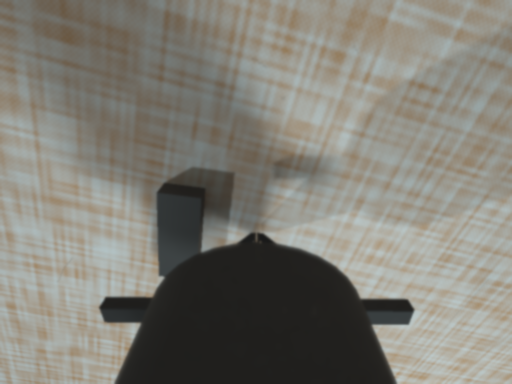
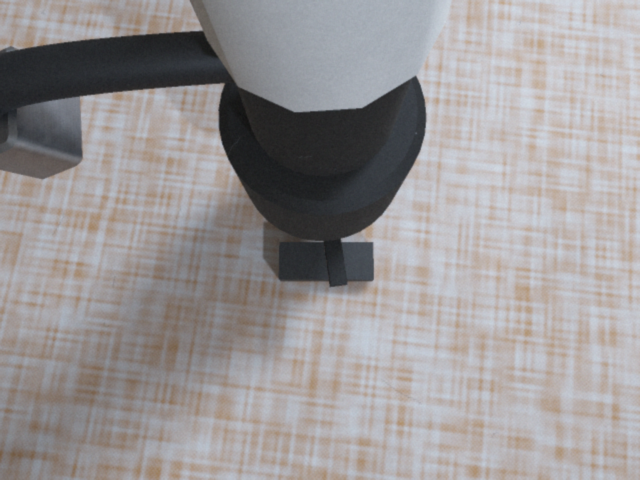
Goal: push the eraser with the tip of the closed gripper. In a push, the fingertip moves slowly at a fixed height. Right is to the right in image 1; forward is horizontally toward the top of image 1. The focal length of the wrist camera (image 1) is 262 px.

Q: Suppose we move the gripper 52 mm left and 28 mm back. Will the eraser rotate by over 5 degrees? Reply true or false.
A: true

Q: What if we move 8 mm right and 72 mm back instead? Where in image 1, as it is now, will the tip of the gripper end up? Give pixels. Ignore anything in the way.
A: (268, 325)
